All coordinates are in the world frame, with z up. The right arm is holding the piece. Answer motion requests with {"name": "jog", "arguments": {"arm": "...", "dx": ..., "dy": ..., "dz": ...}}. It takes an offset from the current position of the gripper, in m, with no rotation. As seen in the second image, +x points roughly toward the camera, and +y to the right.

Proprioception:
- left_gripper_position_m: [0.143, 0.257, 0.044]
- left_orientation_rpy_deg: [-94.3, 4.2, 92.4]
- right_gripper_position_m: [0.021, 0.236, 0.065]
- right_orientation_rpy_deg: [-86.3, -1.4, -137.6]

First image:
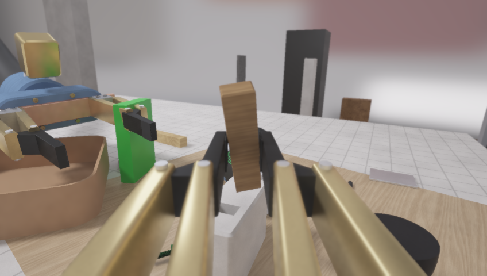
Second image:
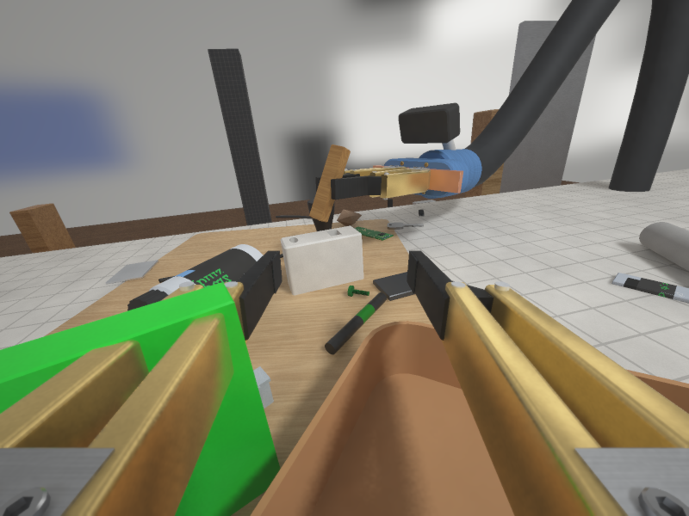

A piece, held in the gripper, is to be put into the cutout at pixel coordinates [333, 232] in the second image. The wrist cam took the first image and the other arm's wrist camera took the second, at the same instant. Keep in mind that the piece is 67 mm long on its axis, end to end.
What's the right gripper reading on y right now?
0.236

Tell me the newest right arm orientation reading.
[-86.3, -1.4, -137.6]

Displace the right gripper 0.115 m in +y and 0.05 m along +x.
{"name": "jog", "arguments": {"arm": "right", "dx": 0.050, "dy": 0.115, "dz": 0.000}}
